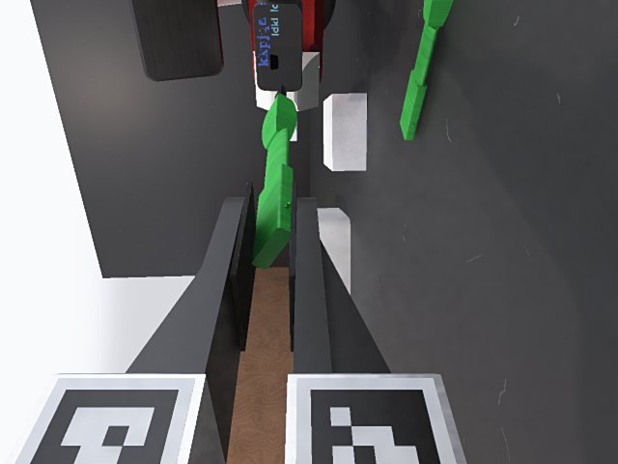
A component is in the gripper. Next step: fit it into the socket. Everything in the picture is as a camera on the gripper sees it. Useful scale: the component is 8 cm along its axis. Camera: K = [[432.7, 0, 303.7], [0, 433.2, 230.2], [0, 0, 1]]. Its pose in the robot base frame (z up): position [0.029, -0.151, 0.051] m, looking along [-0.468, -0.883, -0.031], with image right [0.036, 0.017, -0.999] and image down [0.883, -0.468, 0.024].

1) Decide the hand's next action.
Swing the component's back end 2° towards the camera, pivoting on its tip. Twist it 31° counterclockwise, as seen from its back end. Move the component 4 mm left and 4 mm towards the camera. Then push it straight in.

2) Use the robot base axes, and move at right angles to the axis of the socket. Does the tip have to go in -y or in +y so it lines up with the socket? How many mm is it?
4 mm +y

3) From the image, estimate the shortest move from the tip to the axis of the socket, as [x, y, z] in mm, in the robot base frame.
[-2.0, 4.1, 3.1]

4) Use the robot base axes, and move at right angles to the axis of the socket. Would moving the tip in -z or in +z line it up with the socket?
+z

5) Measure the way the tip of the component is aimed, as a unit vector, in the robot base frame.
[-0.92, -0.38, -0.02]
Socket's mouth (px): (274, 62)
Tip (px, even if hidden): (281, 91)
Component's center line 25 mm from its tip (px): (279, 123)
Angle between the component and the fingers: 3°
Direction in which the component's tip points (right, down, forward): [-0.02, -0.64, 0.77]
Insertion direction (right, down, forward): [0.00, -0.60, 0.80]
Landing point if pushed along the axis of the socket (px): (283, 74)
